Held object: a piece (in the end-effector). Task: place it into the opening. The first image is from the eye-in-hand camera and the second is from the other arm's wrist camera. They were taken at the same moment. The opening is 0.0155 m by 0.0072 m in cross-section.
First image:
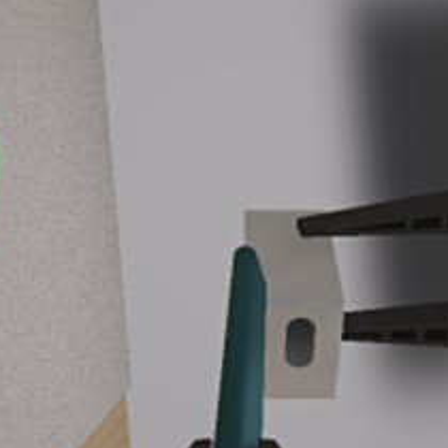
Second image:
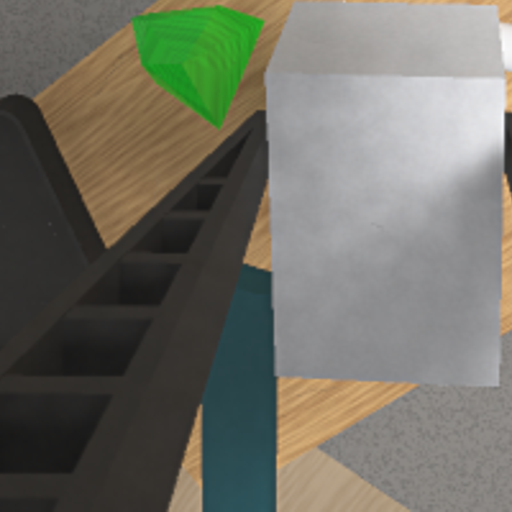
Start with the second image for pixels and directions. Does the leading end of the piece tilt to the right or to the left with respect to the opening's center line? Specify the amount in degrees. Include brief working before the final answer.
Leading end at [239, 275]
30 mm back along its center line: [239, 425]
If it were straight, that would be at [246, 432]
The difference has a component of 7.7 px to the left
At about 6.01 px/mm, that's 7.7 / 6.01 = 1.3 mm
Its tail end leans asin(1.3 / 30) = 2° that way, so its leading end points to the right
Final answer: 2 degrees right
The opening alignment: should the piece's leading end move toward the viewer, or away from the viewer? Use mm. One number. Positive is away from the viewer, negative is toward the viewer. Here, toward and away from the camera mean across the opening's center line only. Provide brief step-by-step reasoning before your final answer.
The second image: leading end at [239, 275], opening at [367, 331]
The first image: leading end at [250, 271], opening at [300, 343]
Let g be the gap along the axis, d the offset away from the second image's camera, and s the offset to the right in the second image
s ≈ -19.4 mm
In the second image it looks -8.5 mm out along the axis: 0.77 g - 0.63 d - 0.05 s = -8.5
In the first image it looks -9.8 mm across the axis (right is positive): -0.96 d - 0.29 s = -9.8
Solving: g = 0.8 mm, d = 16.1 mm
Final answer: -16.1
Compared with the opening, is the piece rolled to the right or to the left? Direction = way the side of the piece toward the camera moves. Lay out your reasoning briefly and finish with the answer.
Across its leading end, its midline runs from [203, 263] to [277, 287]
Matched to the opening, that would run from [198, 271] to [281, 278]
So it's rolled about 17° to the left
Final answer: left
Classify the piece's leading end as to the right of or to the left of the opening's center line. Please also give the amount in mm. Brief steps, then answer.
Leading end at [239, 275], opening at [367, 331]
Gap along the axis ≈ 1.0 mm
Pushed straight in, it lands at [239, 269]
Its miss has a component of 126.3 px to the left
Scale that way ≈ 6.52 px/mm
Offset = 126.3 / 6.52 = 19.4 mm
Final answer: 19.4 mm left
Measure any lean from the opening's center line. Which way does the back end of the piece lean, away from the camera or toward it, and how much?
Away from the camera, 3 degrees.
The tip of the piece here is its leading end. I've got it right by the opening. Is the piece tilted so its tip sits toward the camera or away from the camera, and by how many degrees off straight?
Tip toward the camera, 3°
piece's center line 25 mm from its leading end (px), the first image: [246, 334]
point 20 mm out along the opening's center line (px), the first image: [305, 399]
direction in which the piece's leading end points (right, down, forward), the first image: [0.03, -0.43, 0.90]
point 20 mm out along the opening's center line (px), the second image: [369, 446]
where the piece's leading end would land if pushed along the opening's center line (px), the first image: [250, 268]
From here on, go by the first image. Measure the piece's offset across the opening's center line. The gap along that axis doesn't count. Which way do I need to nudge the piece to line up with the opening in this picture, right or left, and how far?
Right, 10.8 mm
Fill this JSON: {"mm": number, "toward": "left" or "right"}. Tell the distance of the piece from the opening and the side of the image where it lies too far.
{"mm": 10.8, "toward": "left"}
